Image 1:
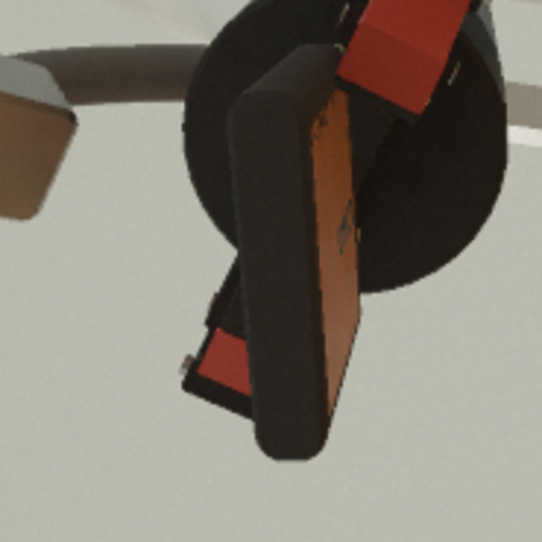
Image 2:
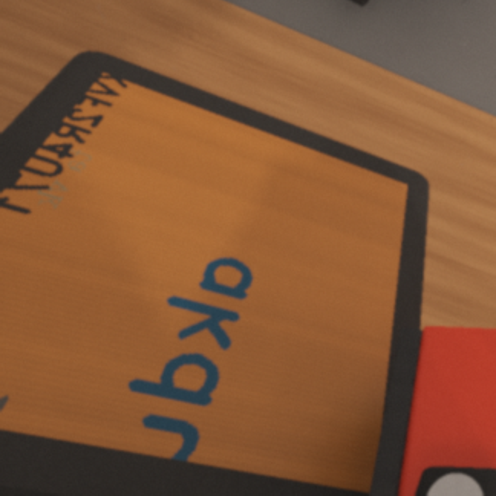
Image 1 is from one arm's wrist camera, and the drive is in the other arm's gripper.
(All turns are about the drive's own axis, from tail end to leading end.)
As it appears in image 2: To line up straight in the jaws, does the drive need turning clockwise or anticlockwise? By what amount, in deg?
28° anticlockwise
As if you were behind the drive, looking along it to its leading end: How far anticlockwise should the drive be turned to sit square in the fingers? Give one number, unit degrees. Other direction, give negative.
28
